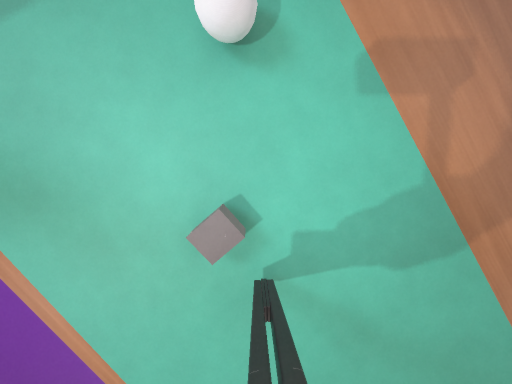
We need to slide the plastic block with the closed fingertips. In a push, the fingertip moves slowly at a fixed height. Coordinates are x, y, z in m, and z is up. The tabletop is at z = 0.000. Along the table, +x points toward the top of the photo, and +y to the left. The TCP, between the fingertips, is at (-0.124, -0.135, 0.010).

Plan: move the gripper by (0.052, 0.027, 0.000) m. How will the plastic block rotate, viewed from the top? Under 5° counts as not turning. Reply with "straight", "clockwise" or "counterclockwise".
counterclockwise

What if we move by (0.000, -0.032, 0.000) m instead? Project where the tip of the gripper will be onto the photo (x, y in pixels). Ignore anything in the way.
(299, 284)

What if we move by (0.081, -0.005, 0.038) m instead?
(277, 201)

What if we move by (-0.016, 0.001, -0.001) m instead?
(262, 301)

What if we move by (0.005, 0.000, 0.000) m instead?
(263, 279)

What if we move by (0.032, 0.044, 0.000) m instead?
(212, 250)
